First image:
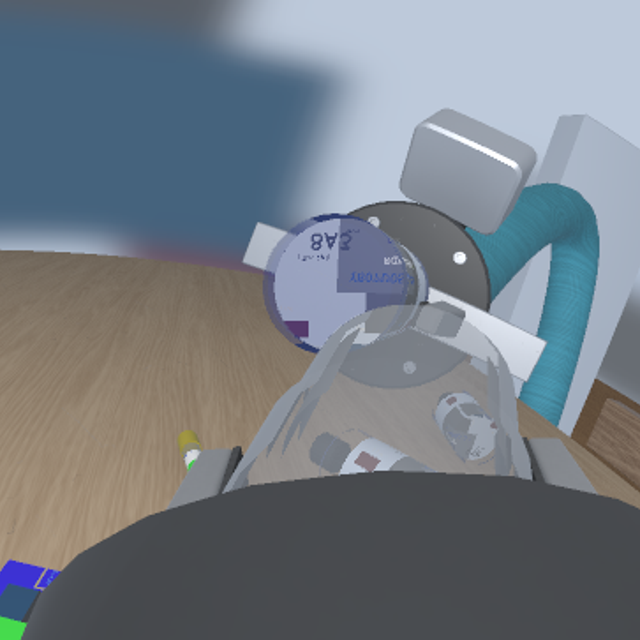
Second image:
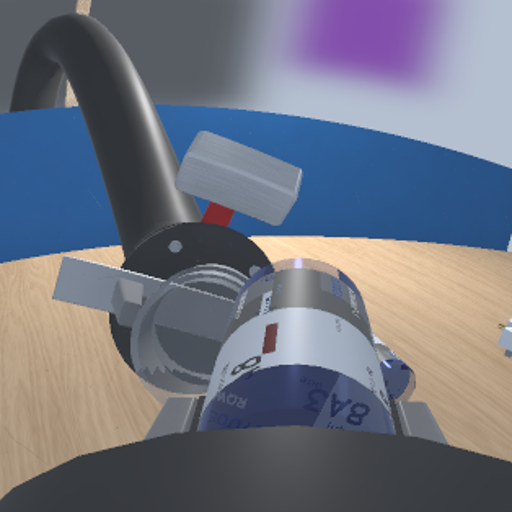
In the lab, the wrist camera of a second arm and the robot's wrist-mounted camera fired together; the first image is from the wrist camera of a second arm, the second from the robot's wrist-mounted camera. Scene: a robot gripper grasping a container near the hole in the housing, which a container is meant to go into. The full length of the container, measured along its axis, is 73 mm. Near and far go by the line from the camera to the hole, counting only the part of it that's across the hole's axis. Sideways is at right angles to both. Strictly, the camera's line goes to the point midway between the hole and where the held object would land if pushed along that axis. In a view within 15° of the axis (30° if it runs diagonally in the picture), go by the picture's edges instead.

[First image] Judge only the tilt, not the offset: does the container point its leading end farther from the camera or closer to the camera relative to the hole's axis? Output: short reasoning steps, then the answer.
Leading end at (327, 283)
50 mm back along its center line: (374, 288)
If it were straight, that would be at (372, 234)
The difference has a component of 45.7 px farther from the camera
At about 3.15 px/mm, that's 45.7 / 3.15 = 14.5 mm
Its back end leans asin(14.5 / 50) = 17° that way, so its leading end points closer to the camera
Answer: Closer
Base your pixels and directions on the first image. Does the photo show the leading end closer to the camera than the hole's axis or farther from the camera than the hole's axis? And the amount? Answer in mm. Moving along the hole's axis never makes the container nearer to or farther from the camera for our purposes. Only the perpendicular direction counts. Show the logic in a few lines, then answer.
Leading end at (327, 283), hole at (410, 402)
Gap along the axis ≈ 18.7 mm
Pushed straight in, it lands at (301, 314)
Its miss has a component of 34.6 px closer to the camera
Scale that way ≈ 4.77 px/mm
Offset = 34.6 / 4.77 = 7.3 mm
Answer: 7.3 mm closer
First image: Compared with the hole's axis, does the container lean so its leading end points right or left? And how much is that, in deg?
9 deg left
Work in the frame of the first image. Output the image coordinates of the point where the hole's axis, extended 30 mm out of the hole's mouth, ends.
(425, 340)
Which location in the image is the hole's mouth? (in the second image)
(200, 345)
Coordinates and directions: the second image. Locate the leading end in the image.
(299, 317)
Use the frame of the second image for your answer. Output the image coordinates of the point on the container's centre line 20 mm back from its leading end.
(298, 359)
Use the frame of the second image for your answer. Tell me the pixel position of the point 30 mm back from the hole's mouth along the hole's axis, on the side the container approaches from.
(192, 371)
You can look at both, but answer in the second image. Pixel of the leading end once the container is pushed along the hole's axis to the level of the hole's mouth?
(290, 309)
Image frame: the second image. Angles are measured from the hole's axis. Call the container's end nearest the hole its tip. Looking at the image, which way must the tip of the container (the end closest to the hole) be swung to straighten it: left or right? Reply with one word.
left
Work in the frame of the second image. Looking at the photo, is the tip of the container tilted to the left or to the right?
To the right.
